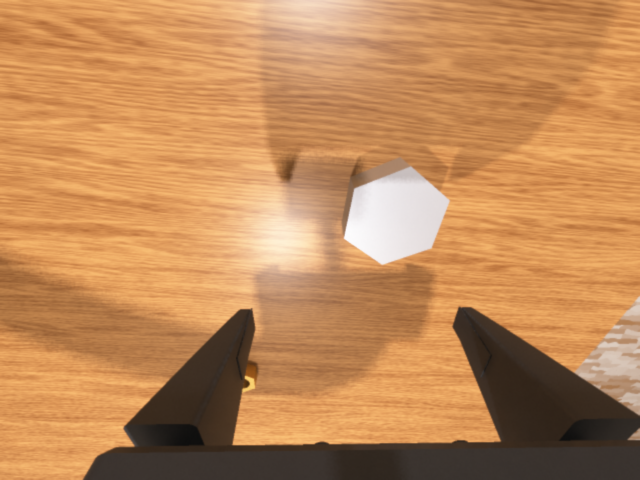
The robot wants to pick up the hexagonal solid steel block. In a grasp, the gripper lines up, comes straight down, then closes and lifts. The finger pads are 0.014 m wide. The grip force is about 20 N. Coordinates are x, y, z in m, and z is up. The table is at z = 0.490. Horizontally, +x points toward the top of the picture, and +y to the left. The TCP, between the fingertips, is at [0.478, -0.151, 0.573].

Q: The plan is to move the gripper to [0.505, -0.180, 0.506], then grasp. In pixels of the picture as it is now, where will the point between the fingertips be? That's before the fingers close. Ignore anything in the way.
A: [390, 211]

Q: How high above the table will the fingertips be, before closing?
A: 0.016 m

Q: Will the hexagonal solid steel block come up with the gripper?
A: Yes
